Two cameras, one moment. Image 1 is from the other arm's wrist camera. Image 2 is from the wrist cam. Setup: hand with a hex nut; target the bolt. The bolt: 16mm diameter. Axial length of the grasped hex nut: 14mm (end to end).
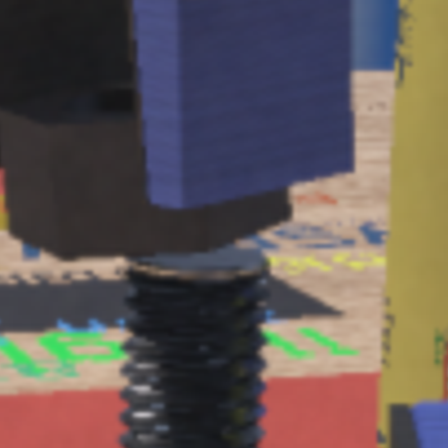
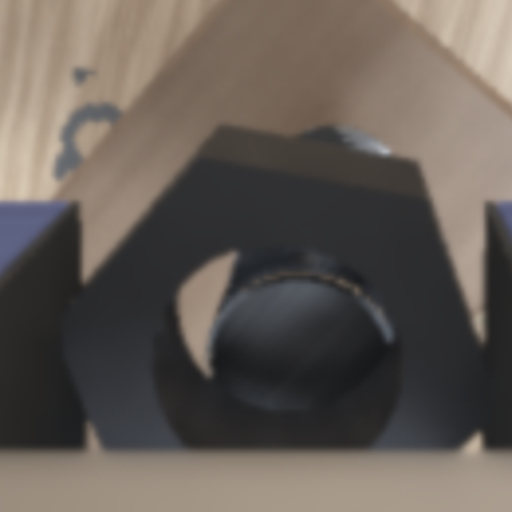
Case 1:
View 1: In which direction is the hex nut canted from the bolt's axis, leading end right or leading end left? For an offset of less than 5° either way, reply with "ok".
right
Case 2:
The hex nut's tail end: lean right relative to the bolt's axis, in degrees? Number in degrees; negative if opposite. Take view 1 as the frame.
-6
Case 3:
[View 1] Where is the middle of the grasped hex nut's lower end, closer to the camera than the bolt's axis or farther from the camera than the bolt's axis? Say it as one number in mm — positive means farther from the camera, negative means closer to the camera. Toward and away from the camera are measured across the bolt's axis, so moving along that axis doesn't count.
-4
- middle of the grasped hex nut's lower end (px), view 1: (149, 229)
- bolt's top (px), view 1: (197, 254)
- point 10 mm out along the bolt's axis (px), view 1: (200, 160)
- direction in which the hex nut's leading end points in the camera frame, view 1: [0.07, 0.97, 0.22]
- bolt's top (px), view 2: (301, 367)
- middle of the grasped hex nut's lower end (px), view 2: (288, 306)
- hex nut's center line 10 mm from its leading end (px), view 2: (280, 349)
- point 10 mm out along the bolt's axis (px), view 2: (289, 429)
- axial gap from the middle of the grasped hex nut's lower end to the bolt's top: 3 mm
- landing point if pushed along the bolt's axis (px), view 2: (292, 289)
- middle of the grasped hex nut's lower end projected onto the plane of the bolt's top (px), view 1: (148, 260)
